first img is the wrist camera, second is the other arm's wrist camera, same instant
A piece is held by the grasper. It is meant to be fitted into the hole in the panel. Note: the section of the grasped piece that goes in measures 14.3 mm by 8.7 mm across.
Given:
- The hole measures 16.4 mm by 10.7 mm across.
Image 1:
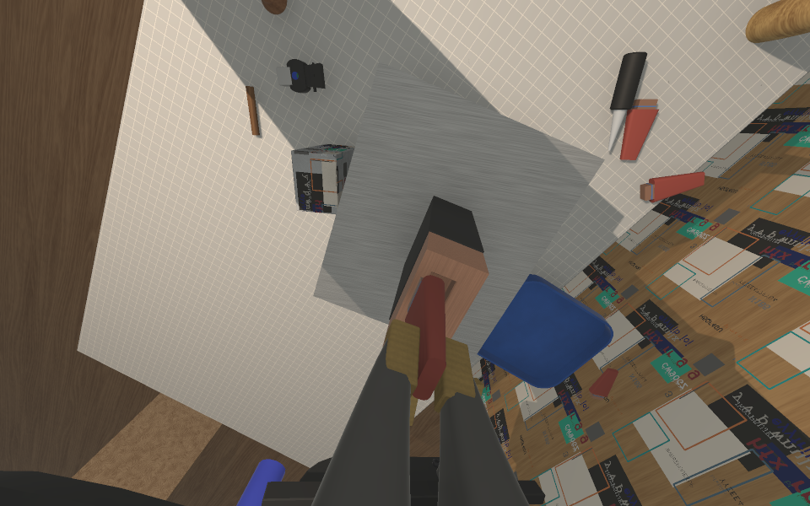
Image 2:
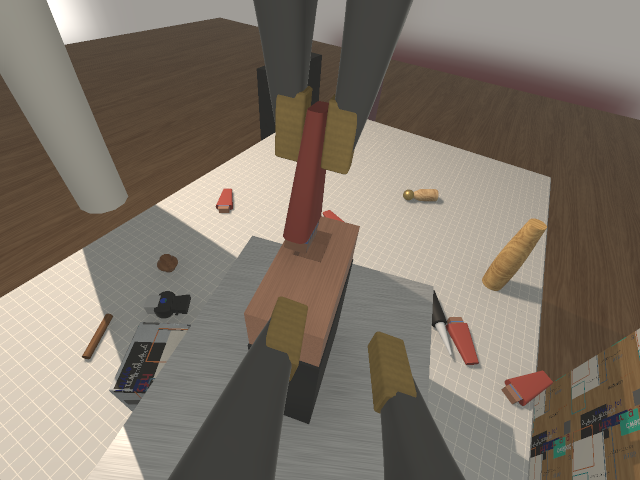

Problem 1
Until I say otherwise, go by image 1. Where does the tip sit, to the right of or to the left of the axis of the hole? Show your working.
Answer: Tip at [423, 294], hole at [435, 293]
Gap along the axis ≈ 1.5 mm
Pushed straight in, it lands at [424, 292]
Its miss has a component of 11.8 px to the left
Scale that way ≈ 2.41 px/mm
Offset = 11.8 / 2.41 = 4.9 mm
Answer: Left
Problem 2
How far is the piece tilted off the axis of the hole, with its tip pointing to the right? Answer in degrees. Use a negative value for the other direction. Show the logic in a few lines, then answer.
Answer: Tip at [423, 294]
50 mm back along its center line: [428, 379]
If it were straight, that would be at [411, 397]
The difference has a component of 15.4 px to the right
At about 3.92 px/mm, that's 15.4 / 3.92 = 3.9 mm
Its back end leans asin(3.9 / 50) = 4° that way, so its tip points to the left
Answer: -4
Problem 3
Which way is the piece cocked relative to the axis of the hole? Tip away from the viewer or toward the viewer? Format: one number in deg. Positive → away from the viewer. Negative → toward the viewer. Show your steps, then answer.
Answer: If it were straight, the piece would be seen about 32° from end-on
It's seen about 25° from end-on
Its back end leans 32 - 25 = 7° toward the viewer, so its tip points away from the viewer
Answer: 7
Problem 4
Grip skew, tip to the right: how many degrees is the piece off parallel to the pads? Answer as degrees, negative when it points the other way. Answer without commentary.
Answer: 0
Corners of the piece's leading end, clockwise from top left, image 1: [420, 277], [439, 284], [426, 311], [408, 305]
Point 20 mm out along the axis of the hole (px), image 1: [434, 322]
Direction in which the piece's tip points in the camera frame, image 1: [0.02, -0.30, 0.95]
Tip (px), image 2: [300, 240]
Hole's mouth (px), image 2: [313, 243]
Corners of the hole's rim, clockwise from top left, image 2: [307, 226], [331, 233], [320, 261], [293, 253]
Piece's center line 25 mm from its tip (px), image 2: [309, 183]
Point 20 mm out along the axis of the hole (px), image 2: [316, 203]
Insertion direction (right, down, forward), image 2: [-0.08, 0.70, 0.71]
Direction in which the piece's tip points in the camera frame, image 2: [-0.15, 0.78, 0.60]
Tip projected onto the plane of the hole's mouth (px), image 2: [300, 243]
